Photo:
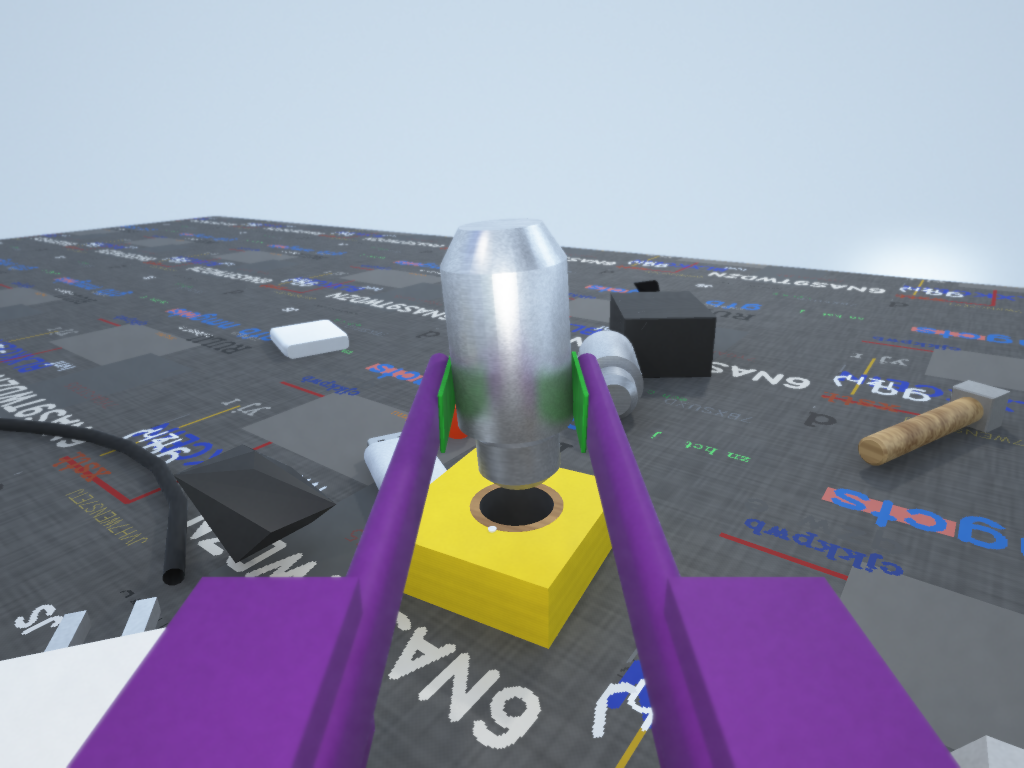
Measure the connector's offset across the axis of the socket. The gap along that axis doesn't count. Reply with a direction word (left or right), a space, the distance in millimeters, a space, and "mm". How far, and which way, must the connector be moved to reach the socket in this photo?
left 1.1 mm
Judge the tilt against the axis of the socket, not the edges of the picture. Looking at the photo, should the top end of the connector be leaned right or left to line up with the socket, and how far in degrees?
Right, 3°
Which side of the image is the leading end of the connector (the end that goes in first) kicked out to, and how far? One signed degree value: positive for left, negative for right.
-3°
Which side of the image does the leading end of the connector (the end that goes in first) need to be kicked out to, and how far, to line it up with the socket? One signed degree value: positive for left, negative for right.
3°
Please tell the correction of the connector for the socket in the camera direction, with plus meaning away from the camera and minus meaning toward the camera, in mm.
+13.9 mm
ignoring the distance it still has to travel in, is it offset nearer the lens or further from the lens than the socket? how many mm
nearer the lens, 13.9 mm
